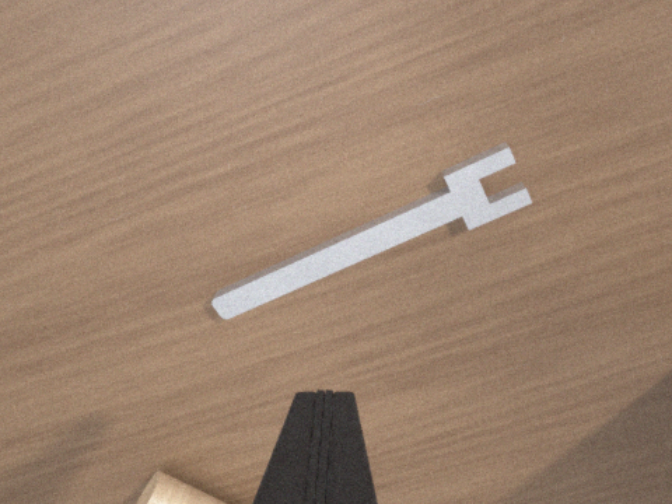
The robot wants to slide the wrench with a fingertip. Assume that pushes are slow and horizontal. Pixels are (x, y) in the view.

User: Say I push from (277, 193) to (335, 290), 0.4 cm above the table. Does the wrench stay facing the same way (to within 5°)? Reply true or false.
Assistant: false
